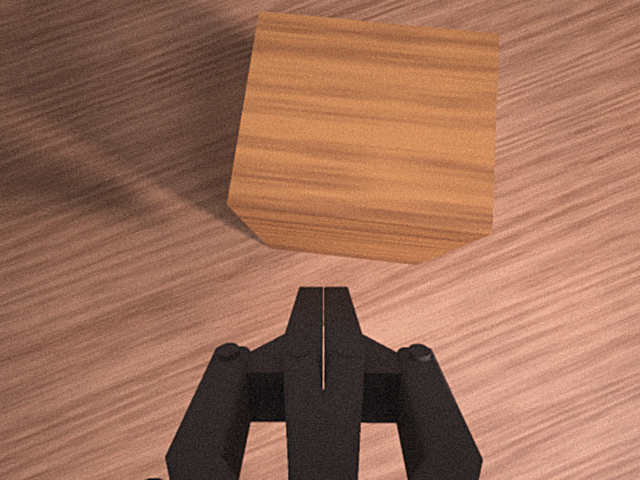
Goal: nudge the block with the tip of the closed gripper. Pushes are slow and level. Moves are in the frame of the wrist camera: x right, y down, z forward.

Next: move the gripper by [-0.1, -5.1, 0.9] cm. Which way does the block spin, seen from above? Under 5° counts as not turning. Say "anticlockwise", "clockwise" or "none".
clockwise

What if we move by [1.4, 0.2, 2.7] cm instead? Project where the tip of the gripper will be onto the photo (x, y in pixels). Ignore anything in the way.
[359, 298]

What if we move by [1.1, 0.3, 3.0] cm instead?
[349, 298]

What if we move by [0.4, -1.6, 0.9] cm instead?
[336, 252]

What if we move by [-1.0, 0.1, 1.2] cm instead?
[293, 301]

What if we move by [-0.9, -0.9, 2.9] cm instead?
[300, 269]

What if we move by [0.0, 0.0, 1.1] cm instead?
[323, 299]

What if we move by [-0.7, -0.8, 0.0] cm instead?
[301, 280]
